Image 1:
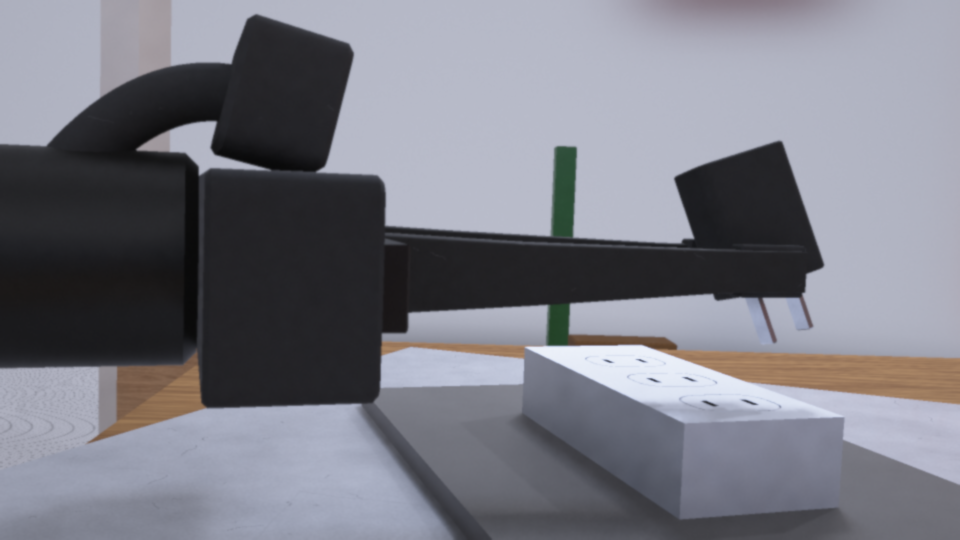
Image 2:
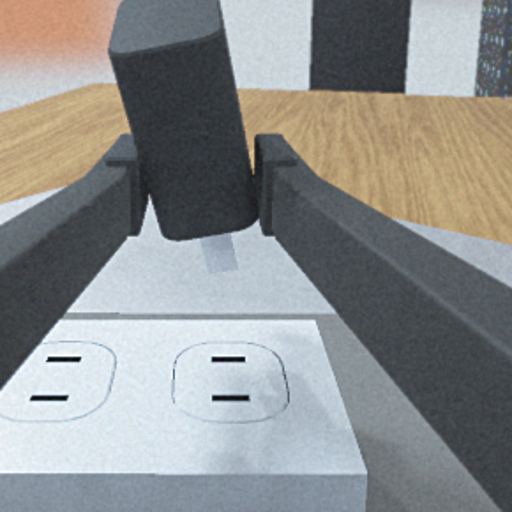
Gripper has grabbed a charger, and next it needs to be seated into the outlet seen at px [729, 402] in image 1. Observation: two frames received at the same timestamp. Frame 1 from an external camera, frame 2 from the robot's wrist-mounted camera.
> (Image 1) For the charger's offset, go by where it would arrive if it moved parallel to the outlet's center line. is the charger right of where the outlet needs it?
yes
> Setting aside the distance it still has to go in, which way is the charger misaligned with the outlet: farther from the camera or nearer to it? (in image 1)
Farther
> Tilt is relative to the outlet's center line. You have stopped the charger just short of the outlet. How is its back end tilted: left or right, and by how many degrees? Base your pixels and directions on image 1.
Left, 21°
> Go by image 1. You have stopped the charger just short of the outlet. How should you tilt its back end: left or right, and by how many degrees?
Right, 21°
